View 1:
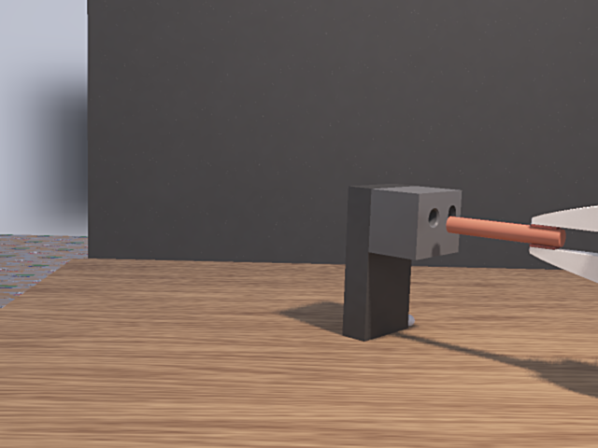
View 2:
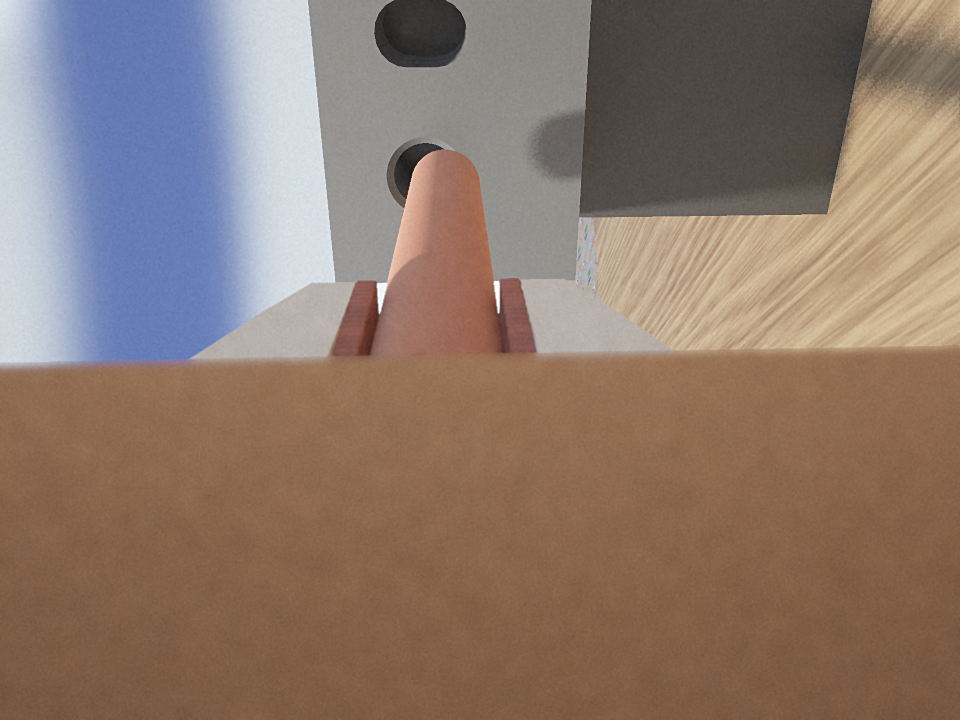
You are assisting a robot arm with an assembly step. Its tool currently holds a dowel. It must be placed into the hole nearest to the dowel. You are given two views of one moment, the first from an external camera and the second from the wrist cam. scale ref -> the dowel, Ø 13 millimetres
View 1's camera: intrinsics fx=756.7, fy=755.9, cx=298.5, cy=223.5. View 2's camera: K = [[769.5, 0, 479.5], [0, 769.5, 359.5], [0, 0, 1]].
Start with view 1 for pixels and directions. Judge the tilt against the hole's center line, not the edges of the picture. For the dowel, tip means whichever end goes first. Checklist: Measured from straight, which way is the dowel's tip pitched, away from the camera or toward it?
The tip is pitched 3° toward the camera.
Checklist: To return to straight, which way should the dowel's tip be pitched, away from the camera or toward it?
The tip should be pitched 3° away from the camera.
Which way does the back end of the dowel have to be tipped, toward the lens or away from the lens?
Toward the lens
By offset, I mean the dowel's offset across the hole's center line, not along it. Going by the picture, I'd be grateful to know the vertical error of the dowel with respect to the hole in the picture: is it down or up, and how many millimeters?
Down, 3.9 mm
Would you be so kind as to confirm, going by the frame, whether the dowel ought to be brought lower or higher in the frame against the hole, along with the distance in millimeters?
Higher, 3.9 mm
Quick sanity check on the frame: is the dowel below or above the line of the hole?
Below
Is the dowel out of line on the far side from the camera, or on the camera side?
On the far side from the camera, 2.7 mm.
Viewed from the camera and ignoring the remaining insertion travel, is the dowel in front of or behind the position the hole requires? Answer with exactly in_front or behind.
behind
